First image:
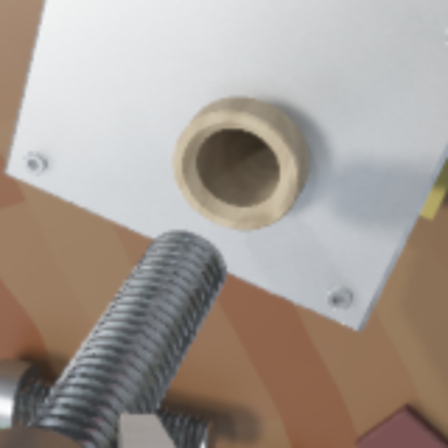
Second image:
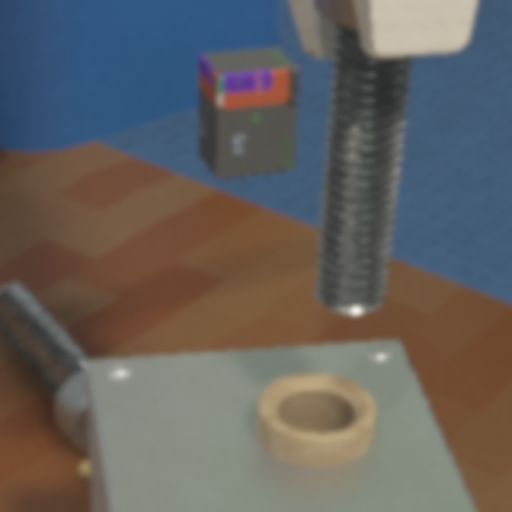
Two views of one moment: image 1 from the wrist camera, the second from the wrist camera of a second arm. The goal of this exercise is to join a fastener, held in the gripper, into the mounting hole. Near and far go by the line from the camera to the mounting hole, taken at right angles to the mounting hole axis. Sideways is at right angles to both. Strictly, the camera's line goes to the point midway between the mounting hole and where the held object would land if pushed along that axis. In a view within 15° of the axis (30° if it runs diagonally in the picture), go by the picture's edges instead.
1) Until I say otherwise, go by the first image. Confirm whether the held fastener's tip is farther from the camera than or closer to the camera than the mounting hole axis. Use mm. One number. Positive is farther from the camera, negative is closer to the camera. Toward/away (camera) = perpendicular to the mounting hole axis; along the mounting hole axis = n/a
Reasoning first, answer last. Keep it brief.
The first image: leading end at x=187, y=264, mounting hole at x=234, y=173
The second image: leading end at x=349, y=297, mounting hole at x=317, y=404
Let g be the gap along the axis, d the offset away from the first image's camera, and s the offset to the right in the first image
s ≈ 1.4 mm
In the first image it looks 14.1 mm out along the axis: 0.52 g + 0.85 d - 0.01 s = 14.1
In the second image it looks 17.6 mm out along the axis: 0.82 g + 0.03 d + 0.57 s = 17.6
Solving: g = 20.3 mm, d = 4.2 mm
Answer: 4.2
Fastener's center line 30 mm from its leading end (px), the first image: x=107, y=395
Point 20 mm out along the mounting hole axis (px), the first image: x=192, y=237
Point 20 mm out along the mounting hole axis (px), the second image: x=323, y=302
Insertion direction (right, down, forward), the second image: [-0.07, 0.79, 0.61]
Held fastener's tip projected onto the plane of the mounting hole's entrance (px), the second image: x=341, y=400
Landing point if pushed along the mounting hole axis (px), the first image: x=229, y=197
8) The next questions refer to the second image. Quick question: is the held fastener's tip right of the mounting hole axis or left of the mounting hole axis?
Right
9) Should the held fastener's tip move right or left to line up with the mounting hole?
Left
